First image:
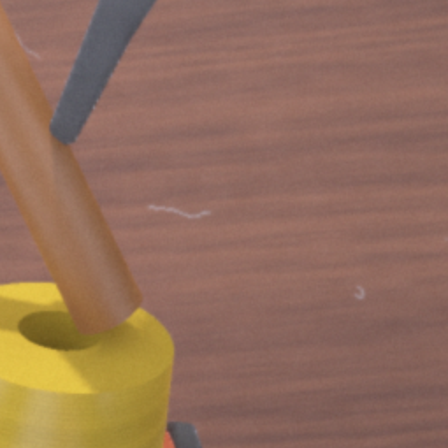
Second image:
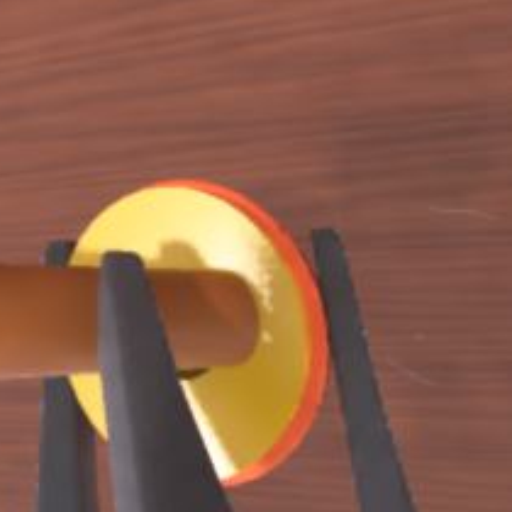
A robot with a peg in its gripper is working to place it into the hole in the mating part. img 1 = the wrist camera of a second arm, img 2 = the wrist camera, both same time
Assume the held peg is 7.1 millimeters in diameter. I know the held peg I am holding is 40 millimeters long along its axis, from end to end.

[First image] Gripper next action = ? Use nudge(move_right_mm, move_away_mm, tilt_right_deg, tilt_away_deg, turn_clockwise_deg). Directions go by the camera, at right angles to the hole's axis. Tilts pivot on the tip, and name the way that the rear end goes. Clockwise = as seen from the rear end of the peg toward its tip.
nudge(-4.7, -0.7, 32, 1, 0)
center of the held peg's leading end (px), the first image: (110, 312)
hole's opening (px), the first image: (59, 329)
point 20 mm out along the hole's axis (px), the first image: (82, 125)
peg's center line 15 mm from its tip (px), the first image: (42, 173)
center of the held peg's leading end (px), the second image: (226, 317)
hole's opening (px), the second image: (177, 324)
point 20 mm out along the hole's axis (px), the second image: (136, 329)
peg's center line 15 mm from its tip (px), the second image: (107, 318)
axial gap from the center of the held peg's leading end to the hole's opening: 2.0 mm
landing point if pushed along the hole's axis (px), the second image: (229, 316)
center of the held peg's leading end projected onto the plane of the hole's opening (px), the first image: (107, 333)
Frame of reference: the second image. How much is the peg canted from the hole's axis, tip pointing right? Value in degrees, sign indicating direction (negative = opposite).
32
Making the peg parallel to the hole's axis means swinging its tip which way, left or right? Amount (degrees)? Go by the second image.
left, 32 degrees
